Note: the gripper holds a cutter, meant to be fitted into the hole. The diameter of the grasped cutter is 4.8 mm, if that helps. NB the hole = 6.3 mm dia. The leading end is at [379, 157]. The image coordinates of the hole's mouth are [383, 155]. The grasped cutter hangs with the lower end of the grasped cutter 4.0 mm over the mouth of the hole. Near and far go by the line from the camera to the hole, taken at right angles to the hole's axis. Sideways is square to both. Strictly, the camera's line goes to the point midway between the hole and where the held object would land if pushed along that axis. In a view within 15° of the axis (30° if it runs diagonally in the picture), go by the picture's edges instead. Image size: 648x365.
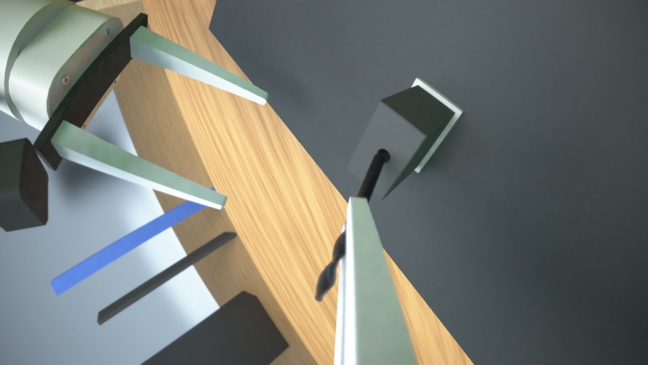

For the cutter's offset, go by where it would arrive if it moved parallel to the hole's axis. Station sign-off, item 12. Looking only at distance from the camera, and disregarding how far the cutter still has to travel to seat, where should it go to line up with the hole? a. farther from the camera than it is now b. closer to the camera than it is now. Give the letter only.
a
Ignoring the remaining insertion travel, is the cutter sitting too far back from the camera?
No.
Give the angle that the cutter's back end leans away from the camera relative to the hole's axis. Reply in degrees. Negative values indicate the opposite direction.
-1
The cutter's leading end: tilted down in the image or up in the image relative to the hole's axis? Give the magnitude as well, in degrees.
21° up
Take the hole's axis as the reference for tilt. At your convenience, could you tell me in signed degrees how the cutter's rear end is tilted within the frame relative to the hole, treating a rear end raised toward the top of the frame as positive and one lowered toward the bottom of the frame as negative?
-21°
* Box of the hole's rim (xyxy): [377, 148, 390, 163]
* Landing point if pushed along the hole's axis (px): [384, 154]
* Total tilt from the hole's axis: 21°
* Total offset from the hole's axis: 1.1 mm
